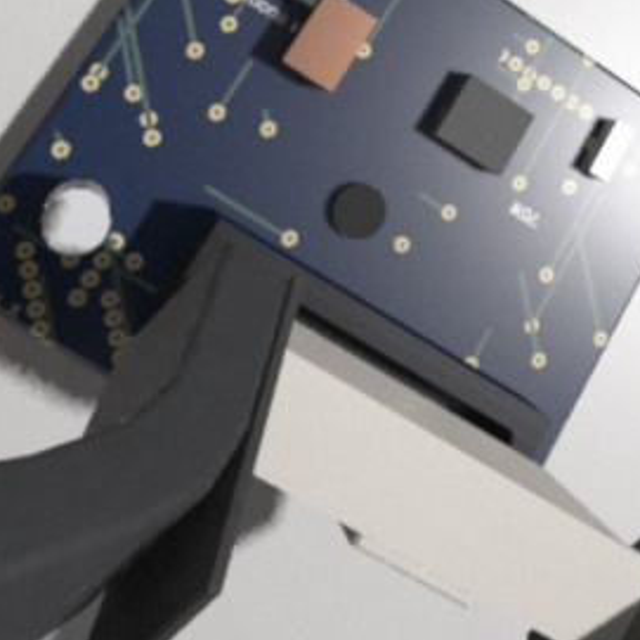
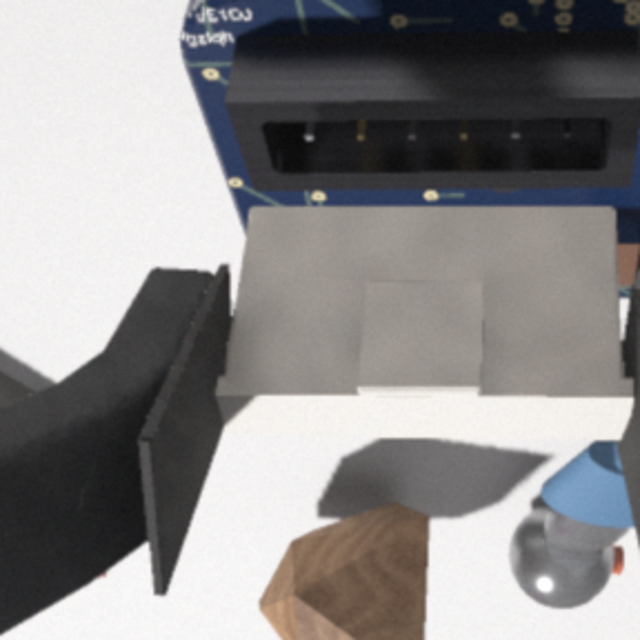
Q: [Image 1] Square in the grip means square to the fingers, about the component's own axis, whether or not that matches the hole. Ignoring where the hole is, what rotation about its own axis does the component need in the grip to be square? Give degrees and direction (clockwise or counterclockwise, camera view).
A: 5.7° clockwise

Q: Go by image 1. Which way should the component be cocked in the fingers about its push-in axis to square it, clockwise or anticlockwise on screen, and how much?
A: clockwise, 5.7°

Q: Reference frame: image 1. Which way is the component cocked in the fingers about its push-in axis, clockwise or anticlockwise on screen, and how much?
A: anticlockwise, 5.7°
